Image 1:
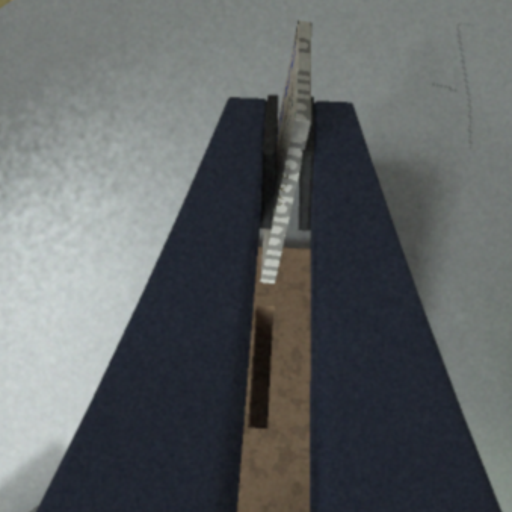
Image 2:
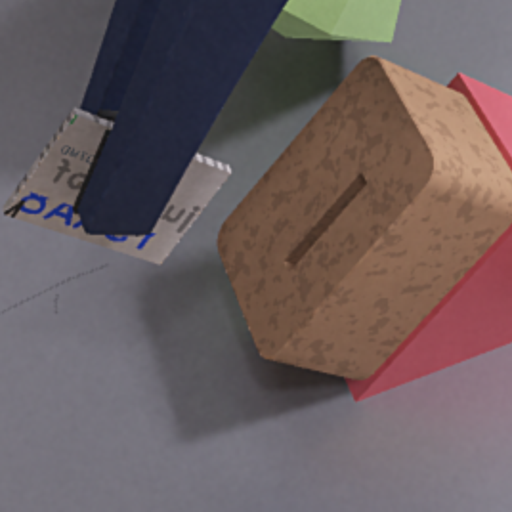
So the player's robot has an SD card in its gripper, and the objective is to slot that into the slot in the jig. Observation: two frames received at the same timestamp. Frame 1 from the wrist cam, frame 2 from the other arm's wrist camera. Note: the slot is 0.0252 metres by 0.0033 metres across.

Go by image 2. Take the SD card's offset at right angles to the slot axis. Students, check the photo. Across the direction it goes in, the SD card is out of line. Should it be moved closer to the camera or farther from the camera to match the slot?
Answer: Closer
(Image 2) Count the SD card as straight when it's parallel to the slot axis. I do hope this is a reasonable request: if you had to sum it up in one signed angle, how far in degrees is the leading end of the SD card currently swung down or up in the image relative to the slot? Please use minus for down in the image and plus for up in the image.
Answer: -2°
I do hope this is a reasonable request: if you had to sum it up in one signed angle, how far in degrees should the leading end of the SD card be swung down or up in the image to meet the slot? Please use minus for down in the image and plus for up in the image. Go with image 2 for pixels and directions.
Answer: +2°
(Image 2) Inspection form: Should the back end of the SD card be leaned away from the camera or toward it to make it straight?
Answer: The back end should be leaned 8° toward the camera.
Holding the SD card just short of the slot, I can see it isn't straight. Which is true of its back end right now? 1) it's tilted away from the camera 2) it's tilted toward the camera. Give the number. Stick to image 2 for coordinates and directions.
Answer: 1
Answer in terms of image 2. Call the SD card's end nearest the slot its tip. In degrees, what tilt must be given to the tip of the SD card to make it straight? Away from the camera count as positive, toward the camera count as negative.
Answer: +8°
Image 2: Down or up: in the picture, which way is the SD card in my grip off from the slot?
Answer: down
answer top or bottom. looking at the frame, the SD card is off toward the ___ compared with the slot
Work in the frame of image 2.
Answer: bottom
